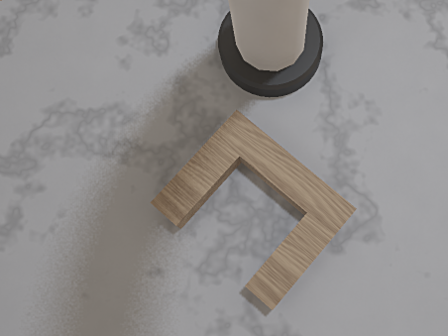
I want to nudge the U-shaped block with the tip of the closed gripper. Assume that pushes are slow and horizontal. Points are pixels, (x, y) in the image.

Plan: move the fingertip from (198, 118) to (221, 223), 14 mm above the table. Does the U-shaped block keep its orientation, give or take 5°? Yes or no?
No

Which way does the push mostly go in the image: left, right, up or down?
down
